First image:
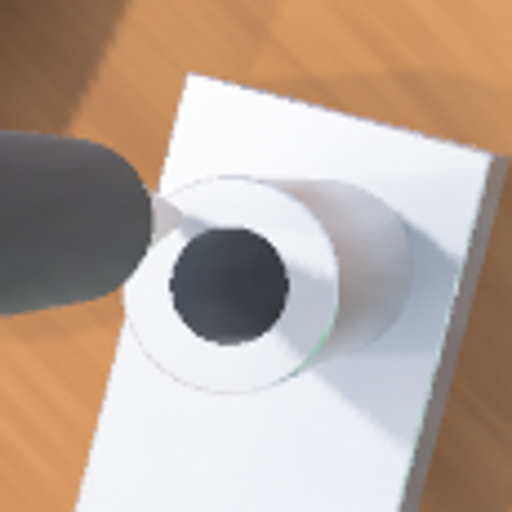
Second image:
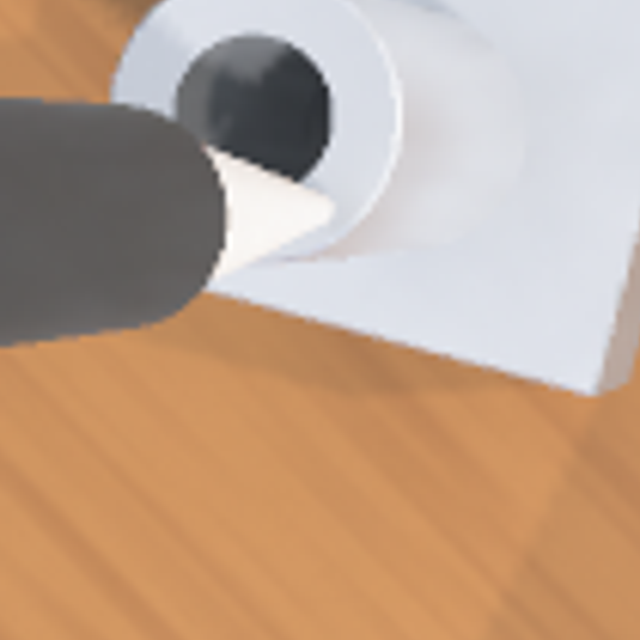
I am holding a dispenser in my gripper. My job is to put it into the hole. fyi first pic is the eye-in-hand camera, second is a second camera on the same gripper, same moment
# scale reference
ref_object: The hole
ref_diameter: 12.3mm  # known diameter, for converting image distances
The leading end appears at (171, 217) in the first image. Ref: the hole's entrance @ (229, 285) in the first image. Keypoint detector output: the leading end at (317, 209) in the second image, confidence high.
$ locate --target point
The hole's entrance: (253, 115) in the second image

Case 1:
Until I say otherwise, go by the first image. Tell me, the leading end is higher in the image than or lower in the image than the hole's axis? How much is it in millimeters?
7.0 mm higher
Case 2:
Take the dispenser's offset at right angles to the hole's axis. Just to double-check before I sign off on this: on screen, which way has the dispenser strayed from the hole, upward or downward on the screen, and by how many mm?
Upward, 7.0 mm
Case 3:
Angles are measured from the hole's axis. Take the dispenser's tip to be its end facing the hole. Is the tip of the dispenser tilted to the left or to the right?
The tip is tilted to the left.
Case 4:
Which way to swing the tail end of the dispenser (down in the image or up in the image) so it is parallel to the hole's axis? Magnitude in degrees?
0°
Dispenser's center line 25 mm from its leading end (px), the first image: (109, 219)
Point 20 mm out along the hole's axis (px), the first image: (176, 295)
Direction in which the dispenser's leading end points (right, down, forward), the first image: [-0.05, -0.02, 1.00]
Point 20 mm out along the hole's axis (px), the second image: (168, 108)
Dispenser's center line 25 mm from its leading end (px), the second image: (197, 214)
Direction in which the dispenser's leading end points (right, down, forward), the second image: [0.12, -0.03, 0.99]
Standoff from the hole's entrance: 2.0 mm
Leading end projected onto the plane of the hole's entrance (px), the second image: (324, 209)
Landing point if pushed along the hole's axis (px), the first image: (176, 217)
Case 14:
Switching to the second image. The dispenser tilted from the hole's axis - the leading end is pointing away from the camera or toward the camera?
Toward
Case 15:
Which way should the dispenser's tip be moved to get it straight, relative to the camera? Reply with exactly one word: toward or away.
away
